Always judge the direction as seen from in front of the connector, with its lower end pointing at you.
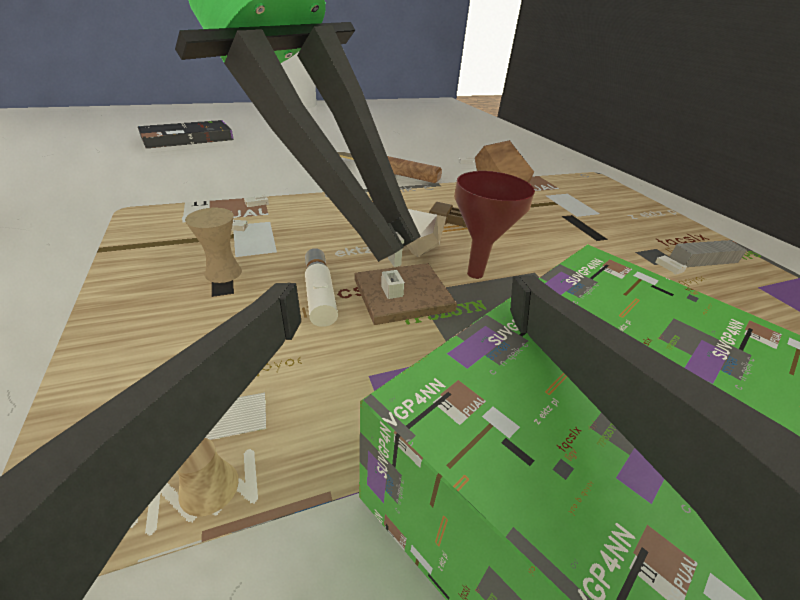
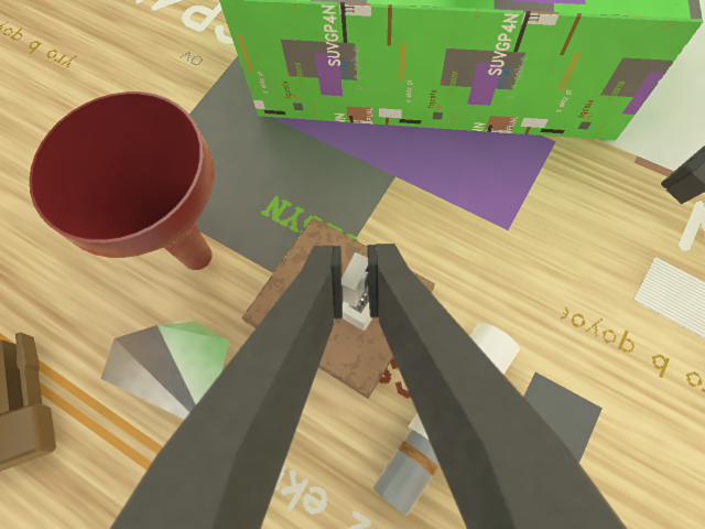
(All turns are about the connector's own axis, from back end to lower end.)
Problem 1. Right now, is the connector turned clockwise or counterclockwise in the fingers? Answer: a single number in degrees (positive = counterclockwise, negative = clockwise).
+28
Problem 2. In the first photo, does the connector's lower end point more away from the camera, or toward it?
Away
